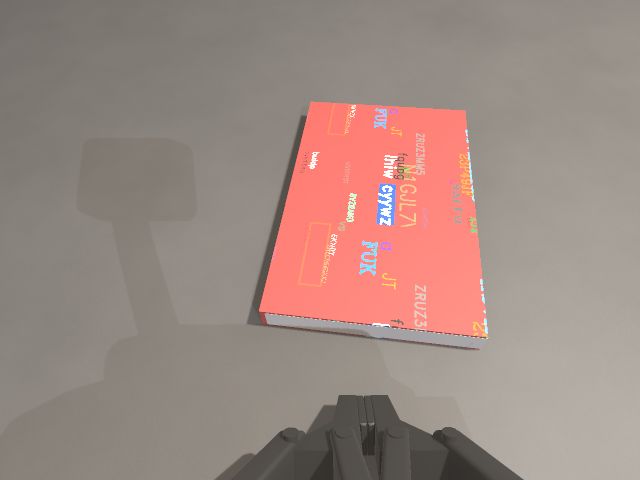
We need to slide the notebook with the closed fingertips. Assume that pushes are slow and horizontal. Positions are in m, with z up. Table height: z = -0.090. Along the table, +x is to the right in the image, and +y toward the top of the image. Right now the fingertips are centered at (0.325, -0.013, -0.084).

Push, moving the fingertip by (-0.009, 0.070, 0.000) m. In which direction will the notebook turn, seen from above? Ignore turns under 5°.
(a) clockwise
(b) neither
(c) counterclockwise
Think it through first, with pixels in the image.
The push goes from (363, 410) to (332, 244).
In the image, it goes mostly up.
The center of mass is at (379, 201).
The push's line passes left of the center of mass.
Pushing up, left of the center of mass, turns it clockwise.
Answer: a
